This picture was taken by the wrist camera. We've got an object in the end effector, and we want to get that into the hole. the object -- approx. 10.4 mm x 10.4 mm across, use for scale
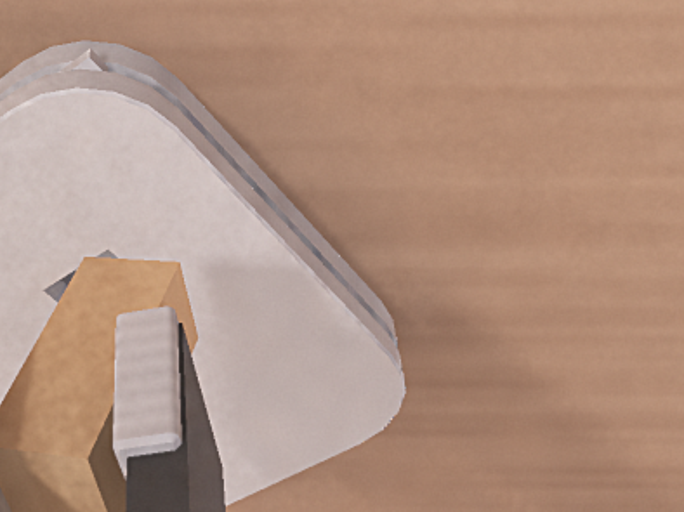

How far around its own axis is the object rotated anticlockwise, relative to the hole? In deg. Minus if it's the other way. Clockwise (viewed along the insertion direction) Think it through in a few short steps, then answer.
Across its tip, its midline runs from (96, 294) to (189, 301)
Matched to the hole, that would run from (107, 312) to (179, 282)
So it's rolled about 28° clockwise
Answer: -28
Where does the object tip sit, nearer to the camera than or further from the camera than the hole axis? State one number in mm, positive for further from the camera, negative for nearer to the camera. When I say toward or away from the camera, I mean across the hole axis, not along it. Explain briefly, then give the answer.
Tip at (142, 297), hole at (104, 295)
Gap along the axis ≈ 16.2 mm
Pushed straight in, it lands at (148, 203)
Its miss has a component of 95.8 px nearer to the camera
Scale that way ≈ 6.4 px/mm
Offset = 95.8 / 6.4 = 15.0 mm
Answer: -15.0
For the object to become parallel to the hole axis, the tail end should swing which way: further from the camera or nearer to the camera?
Nearer
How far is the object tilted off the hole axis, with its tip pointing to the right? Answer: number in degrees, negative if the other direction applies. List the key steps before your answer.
Tip at (142, 297)
20 mm back along its center line: (70, 443)
If it were straight, that would be at (132, 448)
The difference has a component of 62.2 px to the left
At about 11.1 px/mm, that's 62.2 / 11.1 = 5.6 mm
Its tail end leans asin(5.6 / 20) = 16° that way, so its tip points to the right
Answer: 16
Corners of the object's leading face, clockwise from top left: (84, 256), (179, 261), (198, 338), (108, 330)
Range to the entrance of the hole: 13.2 cm
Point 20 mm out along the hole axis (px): (91, 417)
